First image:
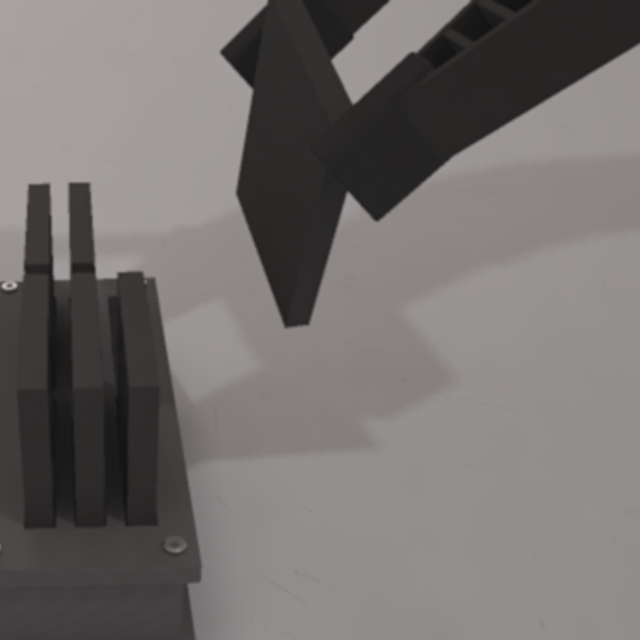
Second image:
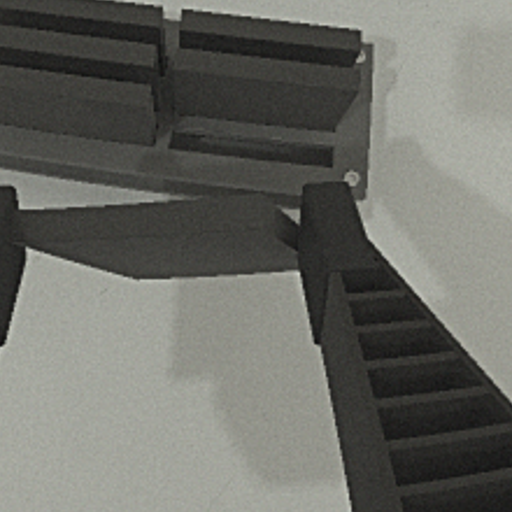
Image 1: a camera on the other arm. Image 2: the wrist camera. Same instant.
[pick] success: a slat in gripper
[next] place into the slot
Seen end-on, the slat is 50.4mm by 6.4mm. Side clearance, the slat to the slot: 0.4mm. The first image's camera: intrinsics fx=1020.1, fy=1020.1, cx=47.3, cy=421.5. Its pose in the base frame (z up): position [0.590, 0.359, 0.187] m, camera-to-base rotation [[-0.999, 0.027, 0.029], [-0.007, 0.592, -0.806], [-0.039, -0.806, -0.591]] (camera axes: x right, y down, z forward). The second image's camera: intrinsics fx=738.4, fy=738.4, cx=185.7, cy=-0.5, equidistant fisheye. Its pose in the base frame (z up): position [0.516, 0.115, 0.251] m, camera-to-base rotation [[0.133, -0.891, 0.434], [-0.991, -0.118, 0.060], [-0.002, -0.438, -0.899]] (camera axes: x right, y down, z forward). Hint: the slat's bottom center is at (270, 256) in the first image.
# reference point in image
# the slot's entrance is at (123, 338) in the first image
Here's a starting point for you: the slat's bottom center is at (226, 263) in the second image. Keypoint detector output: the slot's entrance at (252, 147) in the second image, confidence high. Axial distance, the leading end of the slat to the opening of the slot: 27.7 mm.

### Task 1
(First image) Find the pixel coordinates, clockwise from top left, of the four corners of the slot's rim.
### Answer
(107, 296), (130, 295), (141, 387), (114, 388)
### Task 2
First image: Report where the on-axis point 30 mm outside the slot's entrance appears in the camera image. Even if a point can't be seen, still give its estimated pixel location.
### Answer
(123, 245)
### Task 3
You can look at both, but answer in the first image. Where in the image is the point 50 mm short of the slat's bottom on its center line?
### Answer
(303, 106)
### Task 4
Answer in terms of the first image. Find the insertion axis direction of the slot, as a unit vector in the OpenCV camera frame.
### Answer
[0.04, 0.81, 0.59]
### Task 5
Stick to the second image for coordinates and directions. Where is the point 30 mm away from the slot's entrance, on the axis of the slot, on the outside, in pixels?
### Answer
(261, 119)
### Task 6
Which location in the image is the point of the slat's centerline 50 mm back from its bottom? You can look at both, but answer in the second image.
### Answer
(154, 233)
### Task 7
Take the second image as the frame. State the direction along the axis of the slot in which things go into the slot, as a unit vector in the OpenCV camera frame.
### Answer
[0.00, 0.44, 0.90]
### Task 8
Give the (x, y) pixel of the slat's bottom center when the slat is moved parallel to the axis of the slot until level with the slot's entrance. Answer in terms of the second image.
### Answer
(221, 272)
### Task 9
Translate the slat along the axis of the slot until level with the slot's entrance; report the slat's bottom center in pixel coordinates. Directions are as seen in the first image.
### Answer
(261, 343)
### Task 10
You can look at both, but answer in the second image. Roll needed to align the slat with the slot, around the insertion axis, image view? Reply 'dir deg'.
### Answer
cw 8
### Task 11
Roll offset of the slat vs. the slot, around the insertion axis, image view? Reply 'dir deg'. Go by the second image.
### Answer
ccw 8
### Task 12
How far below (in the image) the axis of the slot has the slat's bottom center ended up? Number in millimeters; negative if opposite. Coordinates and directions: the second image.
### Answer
38.7
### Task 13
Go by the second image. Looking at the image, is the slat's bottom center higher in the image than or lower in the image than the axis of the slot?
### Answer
Lower
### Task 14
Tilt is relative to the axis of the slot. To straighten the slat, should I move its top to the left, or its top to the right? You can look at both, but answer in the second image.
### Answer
Top to the right
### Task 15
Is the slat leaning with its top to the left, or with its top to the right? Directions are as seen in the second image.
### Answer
Top to the left
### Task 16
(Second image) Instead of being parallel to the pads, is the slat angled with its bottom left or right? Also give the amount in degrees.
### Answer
Right, 20 deg
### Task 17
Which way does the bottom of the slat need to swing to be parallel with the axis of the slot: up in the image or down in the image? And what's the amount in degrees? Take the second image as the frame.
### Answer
Up, 2 deg
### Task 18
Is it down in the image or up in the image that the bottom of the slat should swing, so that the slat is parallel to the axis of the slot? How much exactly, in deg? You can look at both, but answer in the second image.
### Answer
Up, 2 deg
